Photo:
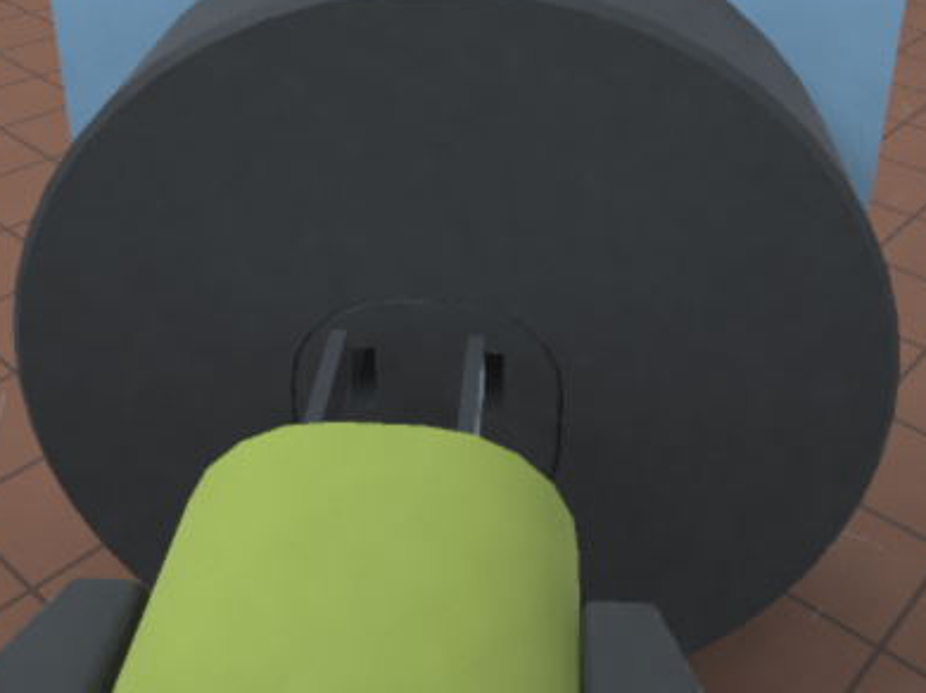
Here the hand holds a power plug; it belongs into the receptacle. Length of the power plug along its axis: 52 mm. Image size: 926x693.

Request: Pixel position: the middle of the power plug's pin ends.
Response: [408, 402]

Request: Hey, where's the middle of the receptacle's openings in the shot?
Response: [427, 421]

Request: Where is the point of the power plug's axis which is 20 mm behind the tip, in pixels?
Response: [379, 561]

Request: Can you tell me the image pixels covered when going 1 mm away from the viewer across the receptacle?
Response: 7.8

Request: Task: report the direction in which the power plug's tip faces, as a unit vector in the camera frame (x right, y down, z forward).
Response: [0.02, -0.43, 0.90]

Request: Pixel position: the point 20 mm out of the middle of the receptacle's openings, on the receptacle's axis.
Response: [403, 573]

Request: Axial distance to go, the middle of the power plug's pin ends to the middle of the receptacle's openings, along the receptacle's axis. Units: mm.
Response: 4.8 mm

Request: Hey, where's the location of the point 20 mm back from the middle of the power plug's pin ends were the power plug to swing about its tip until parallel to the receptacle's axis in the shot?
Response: [379, 561]

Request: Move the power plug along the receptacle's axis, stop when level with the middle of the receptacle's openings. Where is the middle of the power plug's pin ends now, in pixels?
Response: [414, 371]

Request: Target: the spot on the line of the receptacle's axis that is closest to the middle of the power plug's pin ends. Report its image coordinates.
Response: [421, 453]

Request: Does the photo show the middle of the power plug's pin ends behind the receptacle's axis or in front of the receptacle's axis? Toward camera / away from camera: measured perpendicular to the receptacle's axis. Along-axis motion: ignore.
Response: in front

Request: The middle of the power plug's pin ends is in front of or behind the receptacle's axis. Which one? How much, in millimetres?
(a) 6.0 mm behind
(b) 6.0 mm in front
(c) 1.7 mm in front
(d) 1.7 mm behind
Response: b

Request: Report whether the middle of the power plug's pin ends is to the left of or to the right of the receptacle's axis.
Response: left

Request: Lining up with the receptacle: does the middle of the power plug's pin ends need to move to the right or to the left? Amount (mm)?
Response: 2.1 mm right
